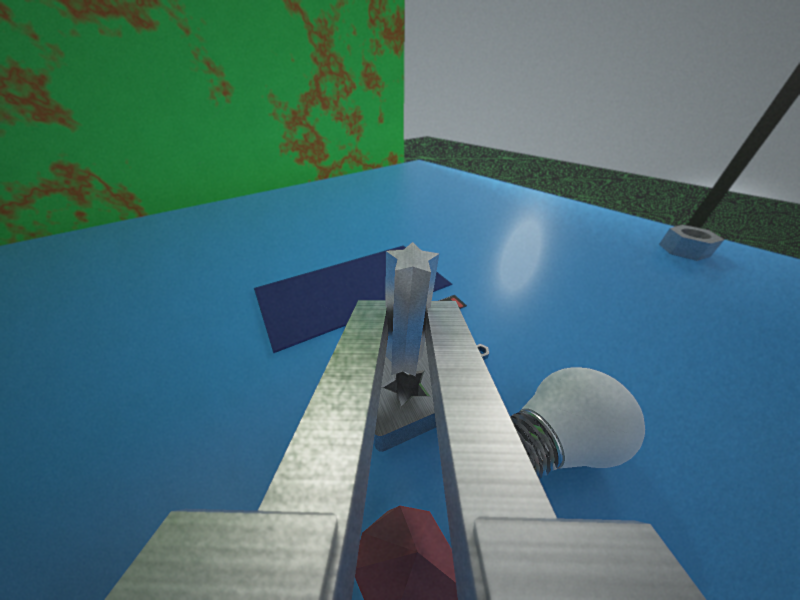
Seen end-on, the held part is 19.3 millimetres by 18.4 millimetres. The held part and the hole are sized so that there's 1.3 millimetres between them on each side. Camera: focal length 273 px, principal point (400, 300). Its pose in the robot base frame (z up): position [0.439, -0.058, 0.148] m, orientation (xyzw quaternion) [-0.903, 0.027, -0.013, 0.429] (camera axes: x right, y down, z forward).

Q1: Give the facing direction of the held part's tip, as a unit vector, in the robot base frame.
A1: [-0.04, 0.07, -1.00]
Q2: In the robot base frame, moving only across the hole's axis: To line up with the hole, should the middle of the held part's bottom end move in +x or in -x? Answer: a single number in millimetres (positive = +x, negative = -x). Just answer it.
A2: 1.6
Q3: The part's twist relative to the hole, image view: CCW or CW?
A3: CW
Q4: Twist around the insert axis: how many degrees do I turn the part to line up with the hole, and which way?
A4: 25°, counterclockwise
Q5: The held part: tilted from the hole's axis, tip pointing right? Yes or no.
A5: No
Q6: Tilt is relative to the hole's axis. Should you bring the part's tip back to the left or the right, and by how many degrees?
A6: The right, 3°
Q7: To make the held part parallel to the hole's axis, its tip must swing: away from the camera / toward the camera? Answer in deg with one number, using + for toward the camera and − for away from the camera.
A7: 4
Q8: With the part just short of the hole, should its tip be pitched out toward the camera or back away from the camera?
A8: Out toward the camera
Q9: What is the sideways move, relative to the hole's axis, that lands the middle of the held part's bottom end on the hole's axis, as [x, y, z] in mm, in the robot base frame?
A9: [1.6, -1.0, 0.0]
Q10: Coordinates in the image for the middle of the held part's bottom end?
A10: (403, 361)
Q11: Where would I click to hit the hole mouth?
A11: (406, 384)
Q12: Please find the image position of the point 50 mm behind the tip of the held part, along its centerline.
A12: (410, 286)
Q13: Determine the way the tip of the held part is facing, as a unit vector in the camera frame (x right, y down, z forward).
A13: [-0.04, 0.73, 0.68]
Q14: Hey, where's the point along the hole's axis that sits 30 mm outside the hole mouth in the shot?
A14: (407, 348)
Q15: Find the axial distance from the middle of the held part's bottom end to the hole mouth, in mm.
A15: 18.5 mm
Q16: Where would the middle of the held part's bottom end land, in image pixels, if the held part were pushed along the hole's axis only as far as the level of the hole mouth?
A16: (403, 382)
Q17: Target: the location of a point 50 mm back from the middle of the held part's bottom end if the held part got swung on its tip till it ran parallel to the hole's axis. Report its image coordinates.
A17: (404, 281)
